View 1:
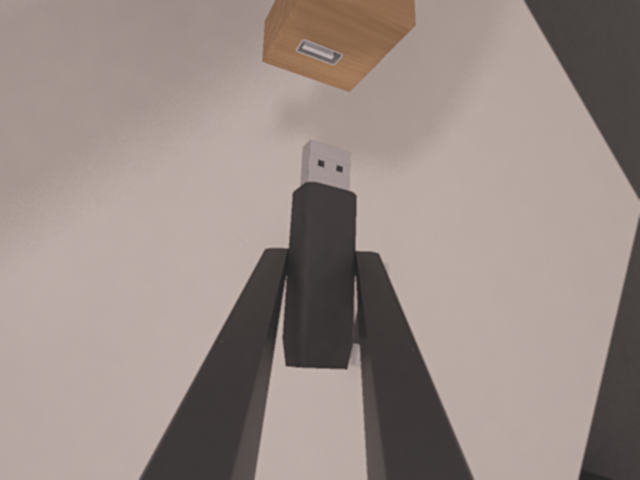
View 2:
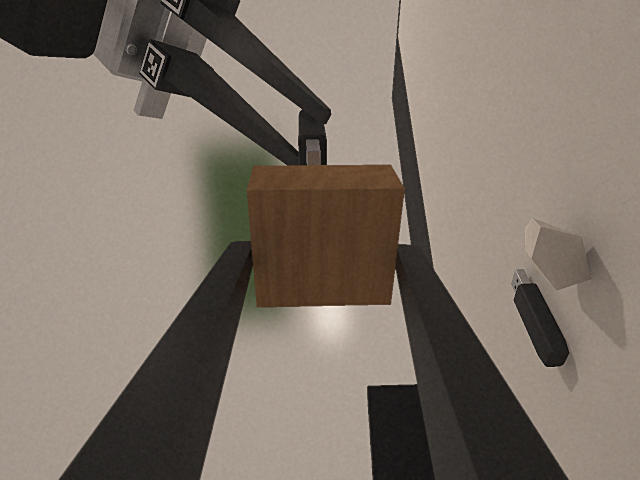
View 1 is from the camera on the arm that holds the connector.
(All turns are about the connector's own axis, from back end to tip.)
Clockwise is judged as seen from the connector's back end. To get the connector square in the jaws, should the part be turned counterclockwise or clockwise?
counterclockwise
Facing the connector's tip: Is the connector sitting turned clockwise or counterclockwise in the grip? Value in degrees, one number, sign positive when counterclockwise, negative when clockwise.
28.9
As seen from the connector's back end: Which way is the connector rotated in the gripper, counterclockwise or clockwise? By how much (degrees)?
28.9° clockwise
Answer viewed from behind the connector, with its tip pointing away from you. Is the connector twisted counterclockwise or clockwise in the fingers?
clockwise
